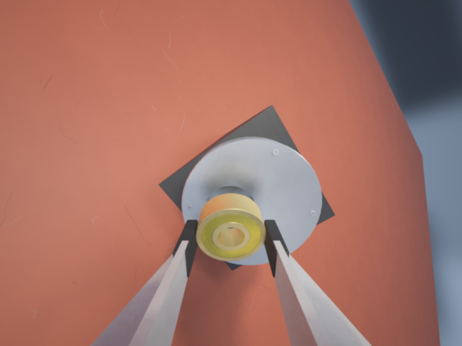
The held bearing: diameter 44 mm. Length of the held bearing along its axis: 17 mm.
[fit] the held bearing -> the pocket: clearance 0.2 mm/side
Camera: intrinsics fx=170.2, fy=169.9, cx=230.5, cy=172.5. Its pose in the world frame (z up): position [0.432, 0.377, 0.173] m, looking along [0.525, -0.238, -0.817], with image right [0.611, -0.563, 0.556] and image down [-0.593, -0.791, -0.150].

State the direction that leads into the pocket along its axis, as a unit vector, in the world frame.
[0.67, 0.00, -0.74]
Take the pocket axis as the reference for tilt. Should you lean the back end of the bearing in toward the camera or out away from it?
toward
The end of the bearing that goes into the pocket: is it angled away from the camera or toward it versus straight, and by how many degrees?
Toward the camera, 9°
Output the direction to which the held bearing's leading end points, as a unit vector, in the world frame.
[0.70, 0.14, -0.70]
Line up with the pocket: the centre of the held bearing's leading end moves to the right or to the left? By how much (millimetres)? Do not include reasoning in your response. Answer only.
Left, 0.1 mm
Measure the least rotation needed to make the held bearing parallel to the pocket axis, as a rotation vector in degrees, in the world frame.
[-6, 3, -6]
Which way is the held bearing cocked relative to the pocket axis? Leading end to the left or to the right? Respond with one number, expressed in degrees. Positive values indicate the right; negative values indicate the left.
-2
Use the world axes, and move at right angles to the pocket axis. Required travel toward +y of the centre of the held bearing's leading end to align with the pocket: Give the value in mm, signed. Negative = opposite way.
-5.4
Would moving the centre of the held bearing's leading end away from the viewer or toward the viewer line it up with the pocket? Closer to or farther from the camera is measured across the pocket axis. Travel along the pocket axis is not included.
Away
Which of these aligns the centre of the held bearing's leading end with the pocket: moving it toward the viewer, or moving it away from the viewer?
Away
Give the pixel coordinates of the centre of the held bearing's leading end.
(230, 219)
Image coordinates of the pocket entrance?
(230, 209)
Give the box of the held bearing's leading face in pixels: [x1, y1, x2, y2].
[199, 193, 260, 242]
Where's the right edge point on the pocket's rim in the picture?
(255, 209)
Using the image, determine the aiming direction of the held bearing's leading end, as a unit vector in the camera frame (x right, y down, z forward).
[-0.04, -0.43, 0.90]
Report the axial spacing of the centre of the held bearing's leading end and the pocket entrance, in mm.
26.6 mm
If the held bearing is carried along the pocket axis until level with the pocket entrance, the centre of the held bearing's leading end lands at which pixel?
(230, 202)
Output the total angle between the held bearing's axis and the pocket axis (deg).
9°
